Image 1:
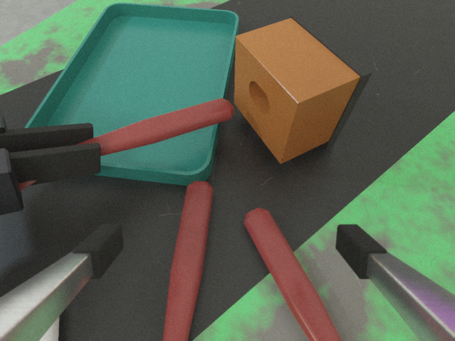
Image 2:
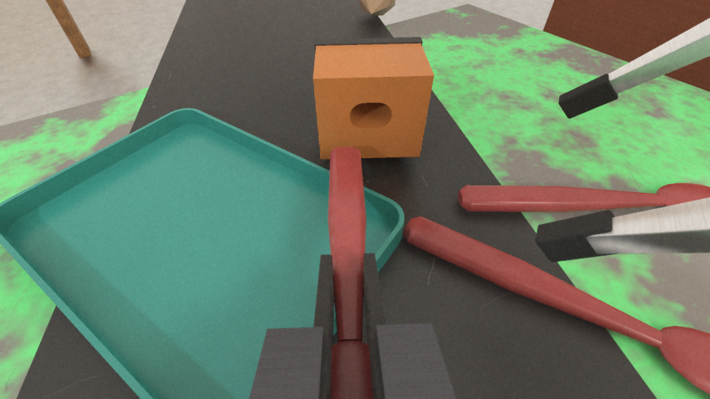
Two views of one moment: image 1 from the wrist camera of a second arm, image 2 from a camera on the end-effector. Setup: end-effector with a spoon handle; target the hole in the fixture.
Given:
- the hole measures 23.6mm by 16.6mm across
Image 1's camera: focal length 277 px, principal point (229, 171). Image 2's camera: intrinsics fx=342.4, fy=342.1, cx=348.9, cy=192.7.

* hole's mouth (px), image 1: (259, 98)
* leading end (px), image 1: (230, 107)
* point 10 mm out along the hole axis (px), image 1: (244, 103)
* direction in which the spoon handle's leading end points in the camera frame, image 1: [0.87, -0.34, 0.35]
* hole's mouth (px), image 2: (370, 115)
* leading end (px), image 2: (345, 151)
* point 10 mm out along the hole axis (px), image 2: (372, 126)
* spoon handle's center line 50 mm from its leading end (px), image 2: (346, 209)
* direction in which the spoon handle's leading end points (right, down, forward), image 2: [-0.02, -0.63, 0.78]
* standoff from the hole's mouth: 11.5 mm
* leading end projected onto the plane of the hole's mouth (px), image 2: (344, 138)
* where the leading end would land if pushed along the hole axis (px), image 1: (245, 101)

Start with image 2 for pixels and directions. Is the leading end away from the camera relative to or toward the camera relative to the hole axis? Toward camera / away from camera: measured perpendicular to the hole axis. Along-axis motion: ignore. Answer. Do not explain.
away

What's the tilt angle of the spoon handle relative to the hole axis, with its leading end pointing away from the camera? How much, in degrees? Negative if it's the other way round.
7

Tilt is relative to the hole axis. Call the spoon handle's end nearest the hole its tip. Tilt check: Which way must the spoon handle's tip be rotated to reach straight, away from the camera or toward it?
The tip must be rotated 7° toward the camera.

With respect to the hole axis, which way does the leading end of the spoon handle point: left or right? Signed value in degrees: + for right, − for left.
0

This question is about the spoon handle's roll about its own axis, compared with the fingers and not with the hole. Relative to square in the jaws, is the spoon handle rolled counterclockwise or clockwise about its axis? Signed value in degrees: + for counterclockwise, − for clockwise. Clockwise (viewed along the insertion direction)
0

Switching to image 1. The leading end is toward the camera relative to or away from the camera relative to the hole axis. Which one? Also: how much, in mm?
away, 21.2 mm

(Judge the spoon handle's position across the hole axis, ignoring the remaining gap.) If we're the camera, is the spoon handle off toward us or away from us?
away from us
